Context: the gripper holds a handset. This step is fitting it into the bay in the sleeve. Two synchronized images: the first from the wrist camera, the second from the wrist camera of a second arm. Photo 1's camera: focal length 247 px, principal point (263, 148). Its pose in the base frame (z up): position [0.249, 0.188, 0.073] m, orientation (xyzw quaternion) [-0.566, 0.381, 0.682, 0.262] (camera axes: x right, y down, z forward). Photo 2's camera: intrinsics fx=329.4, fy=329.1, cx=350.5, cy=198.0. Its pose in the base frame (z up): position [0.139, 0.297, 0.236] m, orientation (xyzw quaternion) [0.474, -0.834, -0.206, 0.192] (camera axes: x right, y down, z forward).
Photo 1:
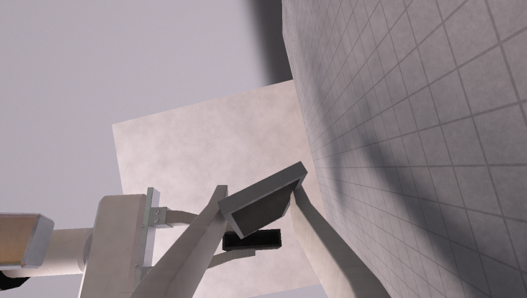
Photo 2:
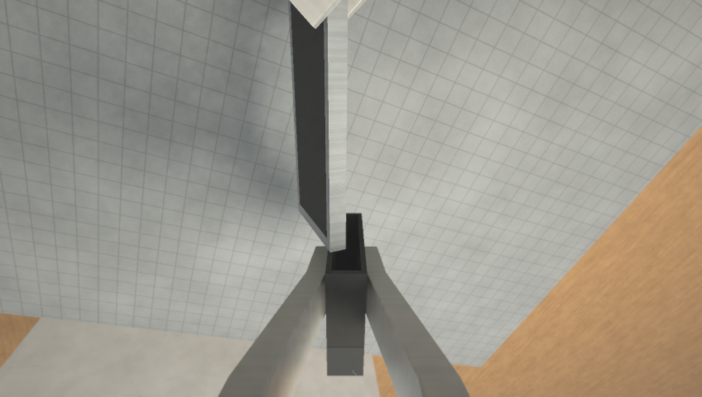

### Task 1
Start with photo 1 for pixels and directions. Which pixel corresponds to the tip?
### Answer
(261, 224)

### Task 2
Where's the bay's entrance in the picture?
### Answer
(251, 239)

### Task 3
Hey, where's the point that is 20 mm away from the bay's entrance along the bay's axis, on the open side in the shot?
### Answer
(251, 237)

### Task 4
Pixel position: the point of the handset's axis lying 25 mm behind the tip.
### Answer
(261, 219)

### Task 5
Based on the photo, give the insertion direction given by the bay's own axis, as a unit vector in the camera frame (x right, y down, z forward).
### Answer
[-0.02, 0.42, 0.91]

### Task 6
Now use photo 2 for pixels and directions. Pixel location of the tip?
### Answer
(319, 227)

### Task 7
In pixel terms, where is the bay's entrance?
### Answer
(346, 238)

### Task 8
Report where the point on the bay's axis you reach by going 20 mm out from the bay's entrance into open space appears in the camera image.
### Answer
(347, 197)

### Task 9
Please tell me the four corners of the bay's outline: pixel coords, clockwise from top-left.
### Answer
(335, 214), (357, 214), (361, 270), (331, 270)

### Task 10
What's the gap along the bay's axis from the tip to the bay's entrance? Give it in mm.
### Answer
0.3 mm

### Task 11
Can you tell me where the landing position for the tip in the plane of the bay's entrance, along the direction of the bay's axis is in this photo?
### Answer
(319, 228)

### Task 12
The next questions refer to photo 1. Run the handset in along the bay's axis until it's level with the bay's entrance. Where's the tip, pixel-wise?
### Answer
(261, 224)

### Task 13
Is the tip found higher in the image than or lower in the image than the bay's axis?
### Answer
higher

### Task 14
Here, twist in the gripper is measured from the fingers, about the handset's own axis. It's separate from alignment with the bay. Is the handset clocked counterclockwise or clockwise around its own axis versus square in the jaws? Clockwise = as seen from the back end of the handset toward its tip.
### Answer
counterclockwise

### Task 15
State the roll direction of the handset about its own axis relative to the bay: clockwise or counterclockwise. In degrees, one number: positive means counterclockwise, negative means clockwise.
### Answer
24.2
